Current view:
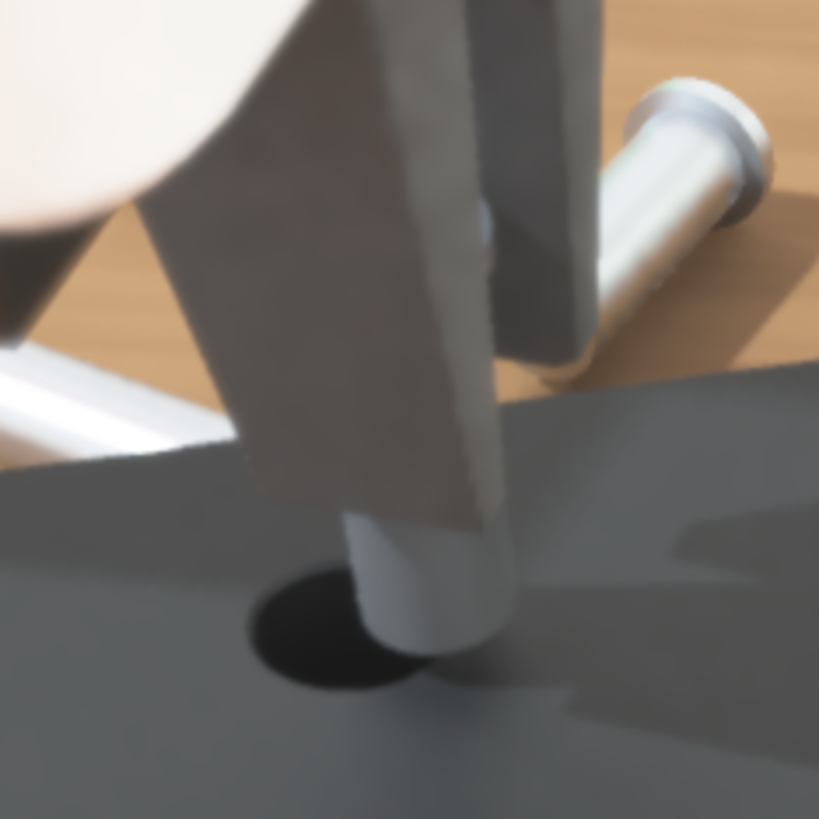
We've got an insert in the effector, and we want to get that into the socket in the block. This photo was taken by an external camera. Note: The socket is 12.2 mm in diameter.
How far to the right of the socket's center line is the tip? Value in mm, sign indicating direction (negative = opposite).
6
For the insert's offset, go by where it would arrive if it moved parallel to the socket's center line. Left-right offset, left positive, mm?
-6 mm
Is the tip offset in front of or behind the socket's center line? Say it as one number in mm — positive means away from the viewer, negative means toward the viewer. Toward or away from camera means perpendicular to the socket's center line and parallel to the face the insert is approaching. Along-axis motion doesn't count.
-2
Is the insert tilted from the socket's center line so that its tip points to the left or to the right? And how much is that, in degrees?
Right, 6°
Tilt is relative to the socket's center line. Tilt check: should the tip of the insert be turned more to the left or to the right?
left
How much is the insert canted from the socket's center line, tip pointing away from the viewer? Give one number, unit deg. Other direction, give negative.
2
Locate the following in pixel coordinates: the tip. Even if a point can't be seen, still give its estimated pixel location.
(440, 600)
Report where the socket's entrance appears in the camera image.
(350, 624)
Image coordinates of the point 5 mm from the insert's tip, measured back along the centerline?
(429, 540)
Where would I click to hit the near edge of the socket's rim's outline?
(351, 687)
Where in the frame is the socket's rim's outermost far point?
(349, 563)
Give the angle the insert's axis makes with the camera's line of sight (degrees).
48°
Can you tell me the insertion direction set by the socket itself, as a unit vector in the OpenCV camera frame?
[-0.05, 0.79, 0.61]
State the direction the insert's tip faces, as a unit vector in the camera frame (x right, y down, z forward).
[0.05, 0.76, 0.65]
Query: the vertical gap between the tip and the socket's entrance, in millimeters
3 mm
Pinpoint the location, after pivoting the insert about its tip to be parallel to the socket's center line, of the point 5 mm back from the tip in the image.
(438, 538)
